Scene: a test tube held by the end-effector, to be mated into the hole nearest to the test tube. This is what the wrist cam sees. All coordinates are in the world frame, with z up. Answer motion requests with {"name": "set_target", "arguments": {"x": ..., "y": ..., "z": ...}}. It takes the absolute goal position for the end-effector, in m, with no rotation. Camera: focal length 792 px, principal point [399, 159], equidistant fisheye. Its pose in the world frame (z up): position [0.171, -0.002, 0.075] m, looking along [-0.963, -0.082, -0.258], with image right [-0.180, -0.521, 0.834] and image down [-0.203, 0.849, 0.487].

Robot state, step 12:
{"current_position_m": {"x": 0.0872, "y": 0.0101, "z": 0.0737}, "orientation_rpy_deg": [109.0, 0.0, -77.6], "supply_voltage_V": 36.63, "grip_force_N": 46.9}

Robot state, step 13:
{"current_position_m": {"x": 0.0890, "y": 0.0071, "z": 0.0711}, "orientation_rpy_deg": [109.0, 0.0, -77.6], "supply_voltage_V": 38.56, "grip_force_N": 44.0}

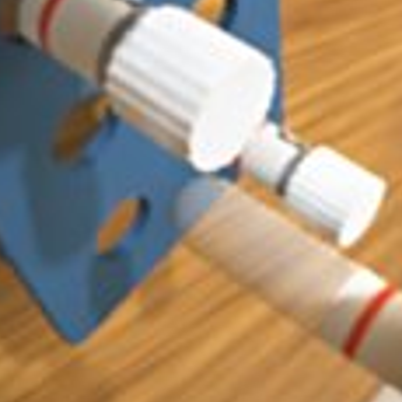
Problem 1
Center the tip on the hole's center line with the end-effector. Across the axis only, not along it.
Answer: {"name": "set_target", "arguments": {"x": 0.0902, "y": 0.0073, "z": 0.0711}}

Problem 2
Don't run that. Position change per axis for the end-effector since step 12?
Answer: {"x": 0.0018, "y": -0.0030, "z": -0.0026}
